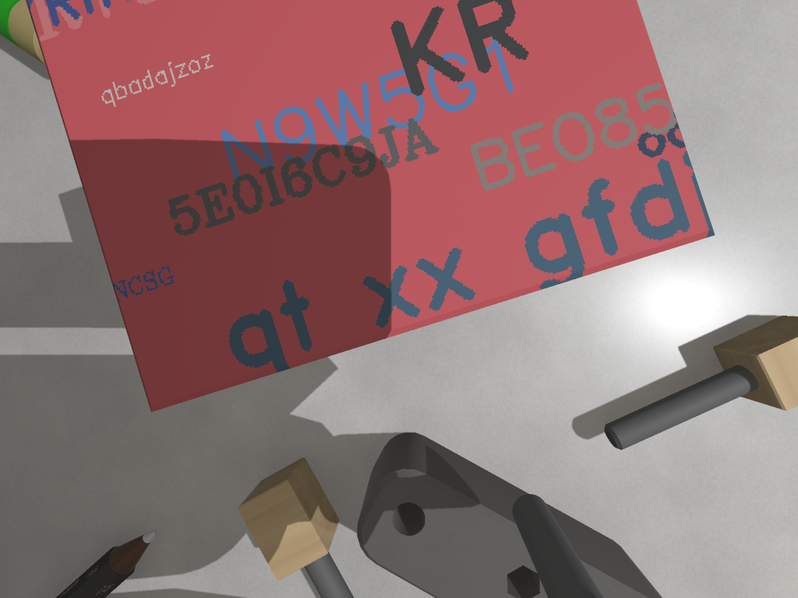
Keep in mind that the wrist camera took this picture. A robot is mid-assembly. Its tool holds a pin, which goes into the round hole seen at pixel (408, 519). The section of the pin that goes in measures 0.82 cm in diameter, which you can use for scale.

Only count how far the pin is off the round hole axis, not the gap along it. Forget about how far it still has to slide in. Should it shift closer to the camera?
No
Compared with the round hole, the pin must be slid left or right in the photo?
Left
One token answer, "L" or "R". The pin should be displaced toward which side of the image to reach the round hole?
L
